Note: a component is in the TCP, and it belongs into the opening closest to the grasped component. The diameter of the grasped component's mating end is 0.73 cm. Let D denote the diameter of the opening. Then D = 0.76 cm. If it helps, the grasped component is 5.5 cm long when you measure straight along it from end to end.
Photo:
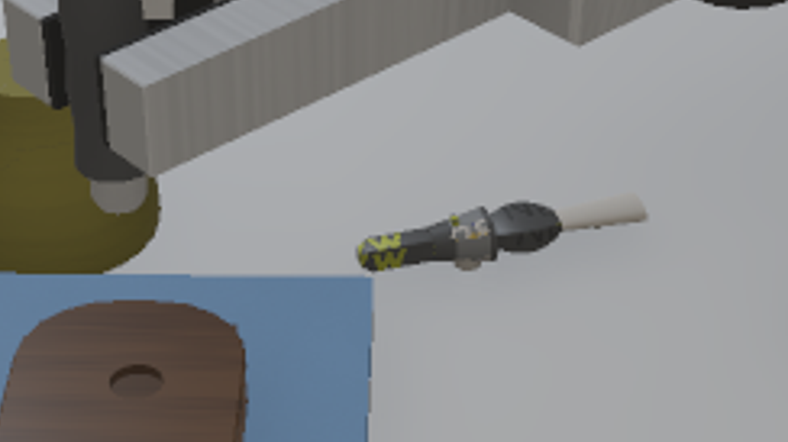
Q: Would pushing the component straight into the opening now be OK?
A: Yes. It's lined up and straight, so push it straight in.
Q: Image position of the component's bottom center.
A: (120, 201)
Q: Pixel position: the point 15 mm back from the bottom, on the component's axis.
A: (111, 99)
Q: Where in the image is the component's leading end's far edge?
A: (119, 188)
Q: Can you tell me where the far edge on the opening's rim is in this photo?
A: (134, 364)
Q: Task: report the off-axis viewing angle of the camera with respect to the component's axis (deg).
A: 56.2
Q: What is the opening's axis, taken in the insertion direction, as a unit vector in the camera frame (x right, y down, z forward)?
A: [0.08, 0.75, 0.66]
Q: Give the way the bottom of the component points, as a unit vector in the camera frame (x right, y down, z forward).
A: [0.08, 0.75, 0.66]
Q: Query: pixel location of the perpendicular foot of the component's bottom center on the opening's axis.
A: (119, 200)
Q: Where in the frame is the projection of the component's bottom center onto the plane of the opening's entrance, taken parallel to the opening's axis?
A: (136, 382)
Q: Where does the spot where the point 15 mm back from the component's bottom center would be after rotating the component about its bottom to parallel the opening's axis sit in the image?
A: (111, 99)
